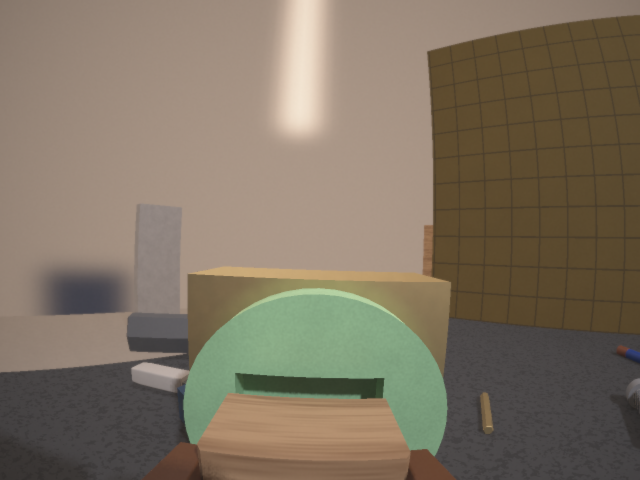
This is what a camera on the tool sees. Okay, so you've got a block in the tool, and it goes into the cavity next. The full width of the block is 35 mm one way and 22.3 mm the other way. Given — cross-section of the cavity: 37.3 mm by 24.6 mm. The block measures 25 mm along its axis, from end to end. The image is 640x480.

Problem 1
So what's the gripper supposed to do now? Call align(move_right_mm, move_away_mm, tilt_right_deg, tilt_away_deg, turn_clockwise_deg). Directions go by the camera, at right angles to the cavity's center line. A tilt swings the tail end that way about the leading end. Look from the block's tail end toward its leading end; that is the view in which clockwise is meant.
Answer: align(0.3, 0.1, 0, 0, 0)
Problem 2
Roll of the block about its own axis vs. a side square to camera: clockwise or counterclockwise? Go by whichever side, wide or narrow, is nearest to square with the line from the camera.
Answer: counterclockwise
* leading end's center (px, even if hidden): (305, 439)
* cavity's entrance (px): (308, 420)
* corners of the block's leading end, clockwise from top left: (232, 394), (381, 400), (374, 473), (235, 468)
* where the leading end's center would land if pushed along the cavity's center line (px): (307, 420)
